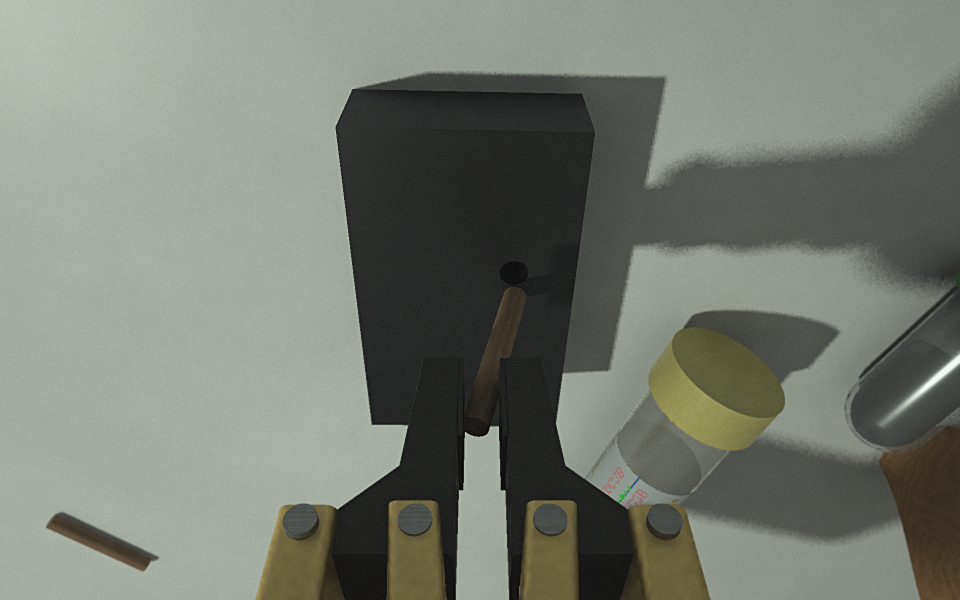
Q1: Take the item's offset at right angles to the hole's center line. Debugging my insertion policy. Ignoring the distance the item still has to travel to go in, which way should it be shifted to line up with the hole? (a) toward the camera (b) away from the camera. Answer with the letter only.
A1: a

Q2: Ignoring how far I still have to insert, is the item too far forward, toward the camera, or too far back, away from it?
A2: It's too far back.

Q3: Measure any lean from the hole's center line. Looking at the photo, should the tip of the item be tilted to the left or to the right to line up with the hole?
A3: To the left.
